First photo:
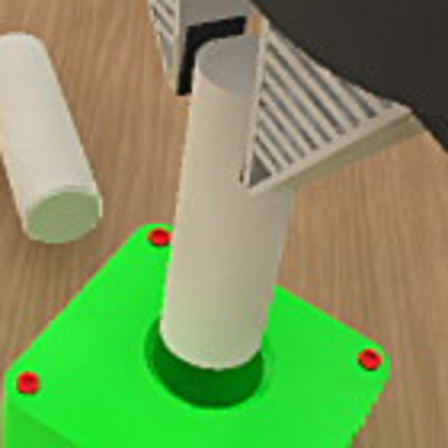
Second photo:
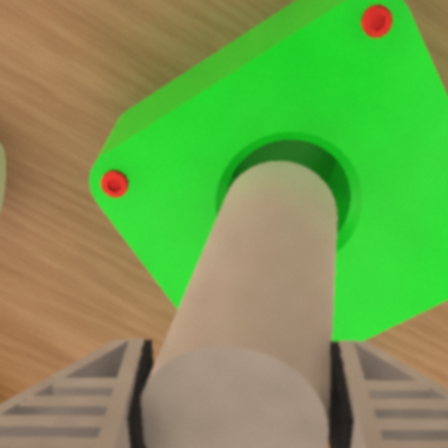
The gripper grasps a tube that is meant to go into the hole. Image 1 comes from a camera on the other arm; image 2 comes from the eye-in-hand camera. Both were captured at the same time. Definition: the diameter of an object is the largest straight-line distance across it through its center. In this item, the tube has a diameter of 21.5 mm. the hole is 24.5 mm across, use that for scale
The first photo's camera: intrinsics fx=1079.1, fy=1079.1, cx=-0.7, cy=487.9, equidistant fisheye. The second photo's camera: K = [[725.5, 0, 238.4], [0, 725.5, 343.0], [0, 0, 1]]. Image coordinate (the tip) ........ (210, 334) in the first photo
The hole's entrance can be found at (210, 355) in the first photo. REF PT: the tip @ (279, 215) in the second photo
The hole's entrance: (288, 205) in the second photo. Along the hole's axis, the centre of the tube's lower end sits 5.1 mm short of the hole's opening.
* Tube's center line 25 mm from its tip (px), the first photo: (227, 244)
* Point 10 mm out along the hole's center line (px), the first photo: (219, 326)
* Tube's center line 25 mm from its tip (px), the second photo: (267, 272)
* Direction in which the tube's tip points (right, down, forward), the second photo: [0.13, -0.51, 0.85]
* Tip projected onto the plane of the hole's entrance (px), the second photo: (278, 205)
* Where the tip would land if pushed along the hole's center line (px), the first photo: (205, 348)
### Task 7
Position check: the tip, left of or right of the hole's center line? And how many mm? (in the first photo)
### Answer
1 mm left
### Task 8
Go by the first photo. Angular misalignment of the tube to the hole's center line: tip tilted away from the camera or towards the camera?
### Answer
Towards
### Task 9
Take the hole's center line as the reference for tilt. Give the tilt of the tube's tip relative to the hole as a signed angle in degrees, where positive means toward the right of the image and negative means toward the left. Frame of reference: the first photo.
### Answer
+4°
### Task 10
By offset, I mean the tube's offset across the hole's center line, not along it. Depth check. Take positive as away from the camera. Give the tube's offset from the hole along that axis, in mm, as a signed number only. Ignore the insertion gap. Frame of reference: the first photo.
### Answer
+1
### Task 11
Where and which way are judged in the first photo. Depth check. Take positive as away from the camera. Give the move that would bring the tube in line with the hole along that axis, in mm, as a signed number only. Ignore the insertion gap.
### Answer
-1
